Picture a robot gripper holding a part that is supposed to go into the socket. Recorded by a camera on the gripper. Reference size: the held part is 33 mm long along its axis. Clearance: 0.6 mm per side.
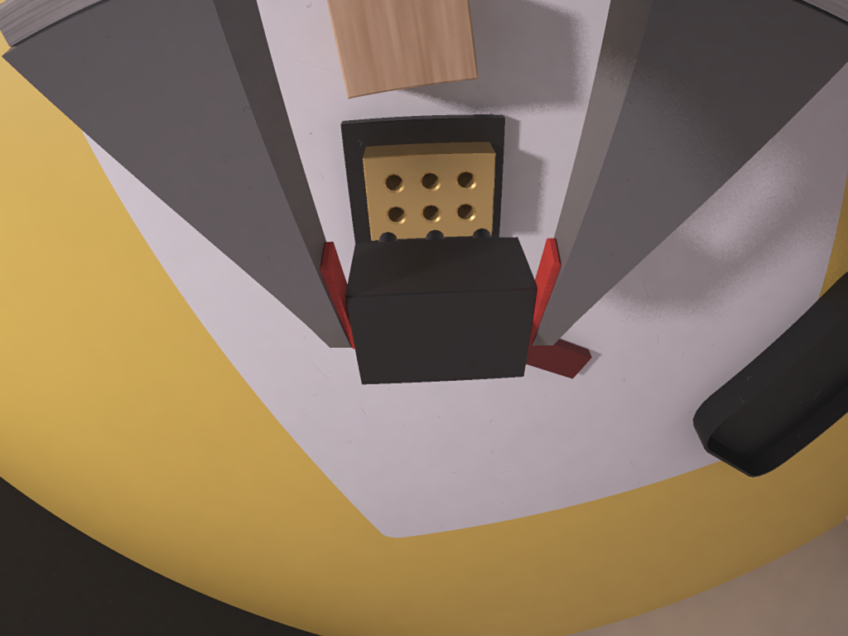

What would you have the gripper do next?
It's lined up and straight, so slide it straight in.

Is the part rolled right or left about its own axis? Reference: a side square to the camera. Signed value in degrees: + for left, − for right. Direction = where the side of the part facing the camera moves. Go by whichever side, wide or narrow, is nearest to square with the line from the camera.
-3

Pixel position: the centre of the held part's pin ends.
[435, 257]

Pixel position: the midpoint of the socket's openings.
[430, 198]

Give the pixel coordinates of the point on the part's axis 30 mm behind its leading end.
[442, 333]

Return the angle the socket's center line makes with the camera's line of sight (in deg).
24°

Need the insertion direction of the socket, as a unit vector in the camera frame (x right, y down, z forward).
[-0.03, -0.63, 0.77]

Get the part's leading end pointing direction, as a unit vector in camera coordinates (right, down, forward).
[-0.03, -0.64, 0.77]

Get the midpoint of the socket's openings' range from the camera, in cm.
15.4 cm

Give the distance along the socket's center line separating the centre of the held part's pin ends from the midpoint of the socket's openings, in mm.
39.3 mm

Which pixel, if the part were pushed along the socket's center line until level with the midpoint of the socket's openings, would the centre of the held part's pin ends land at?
[429, 197]

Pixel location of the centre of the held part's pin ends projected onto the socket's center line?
[436, 258]
